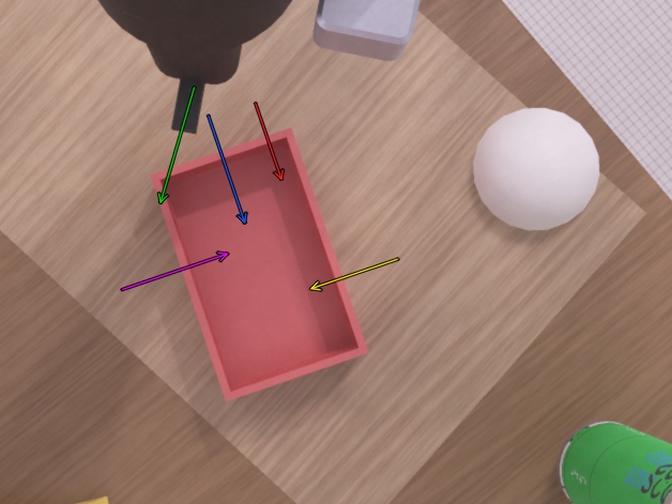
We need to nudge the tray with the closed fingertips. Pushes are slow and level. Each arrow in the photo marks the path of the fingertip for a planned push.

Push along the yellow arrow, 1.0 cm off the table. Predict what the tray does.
It slides, and turns clockwise by about 15° (seen from above).
